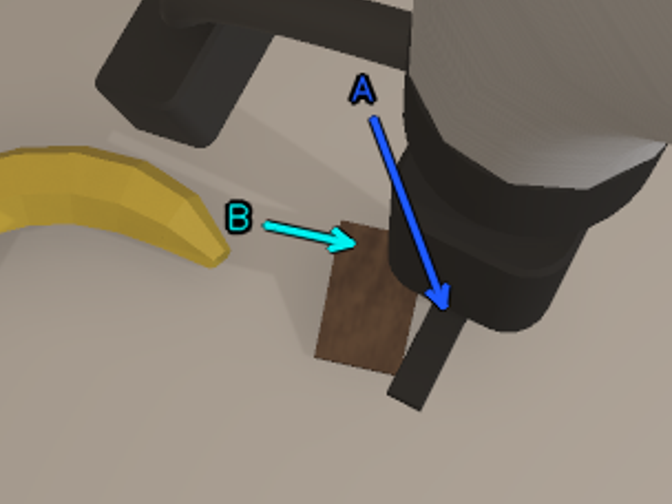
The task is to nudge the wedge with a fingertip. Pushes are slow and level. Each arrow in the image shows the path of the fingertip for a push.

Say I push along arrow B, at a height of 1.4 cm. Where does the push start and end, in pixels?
From (266, 225) to (350, 243)

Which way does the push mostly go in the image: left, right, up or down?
right

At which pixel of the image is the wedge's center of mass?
(374, 286)

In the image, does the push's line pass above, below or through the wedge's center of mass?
Above it

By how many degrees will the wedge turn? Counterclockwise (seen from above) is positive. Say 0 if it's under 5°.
-21
